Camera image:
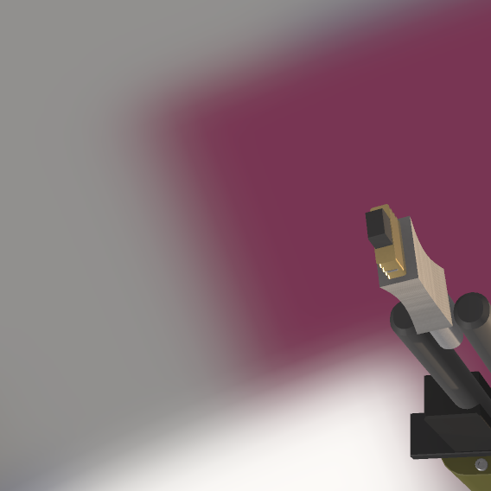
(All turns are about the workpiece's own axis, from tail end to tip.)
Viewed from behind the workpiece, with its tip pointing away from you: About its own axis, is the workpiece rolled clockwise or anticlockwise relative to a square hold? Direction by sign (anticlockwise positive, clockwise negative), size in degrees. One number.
-7.3
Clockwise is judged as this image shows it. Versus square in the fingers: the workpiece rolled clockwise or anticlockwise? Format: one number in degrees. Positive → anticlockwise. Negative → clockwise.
7.3
